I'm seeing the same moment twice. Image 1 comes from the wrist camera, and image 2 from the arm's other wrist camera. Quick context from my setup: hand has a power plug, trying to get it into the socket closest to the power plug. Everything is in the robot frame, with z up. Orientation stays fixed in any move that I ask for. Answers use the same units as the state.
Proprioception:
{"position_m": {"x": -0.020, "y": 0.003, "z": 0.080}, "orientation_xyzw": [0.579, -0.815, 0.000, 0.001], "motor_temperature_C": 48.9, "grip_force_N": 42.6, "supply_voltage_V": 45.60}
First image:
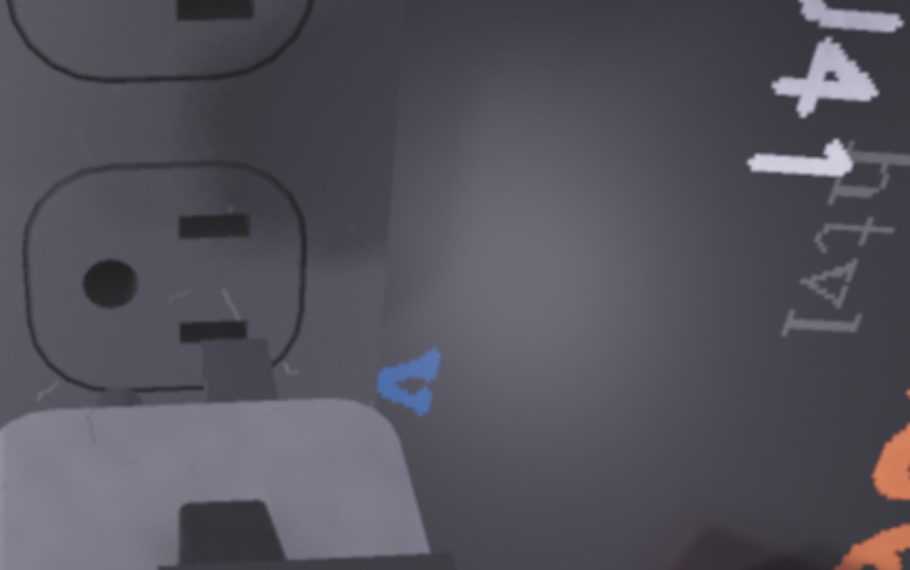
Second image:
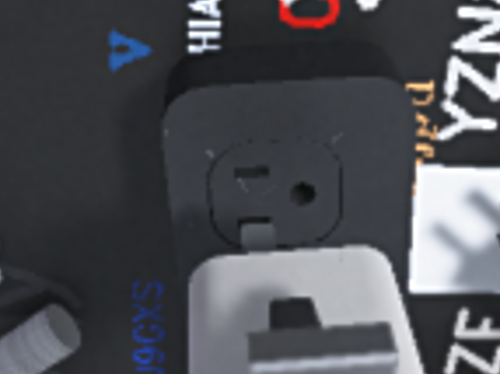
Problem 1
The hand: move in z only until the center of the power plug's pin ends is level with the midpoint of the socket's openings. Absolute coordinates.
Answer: {"x": -0.020, "y": 0.003, "z": 0.057}
